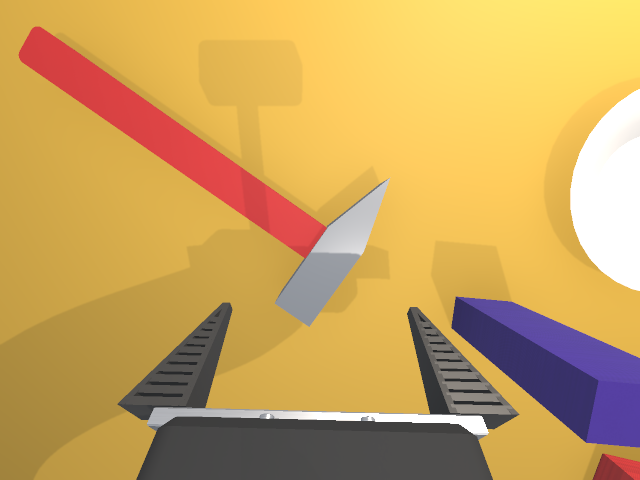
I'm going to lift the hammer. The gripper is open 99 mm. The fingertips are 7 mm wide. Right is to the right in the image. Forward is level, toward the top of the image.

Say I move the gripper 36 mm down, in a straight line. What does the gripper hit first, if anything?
Nothing

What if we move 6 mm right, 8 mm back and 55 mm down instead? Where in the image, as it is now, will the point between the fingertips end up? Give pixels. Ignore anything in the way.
(328, 293)

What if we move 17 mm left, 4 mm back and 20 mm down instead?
(293, 302)
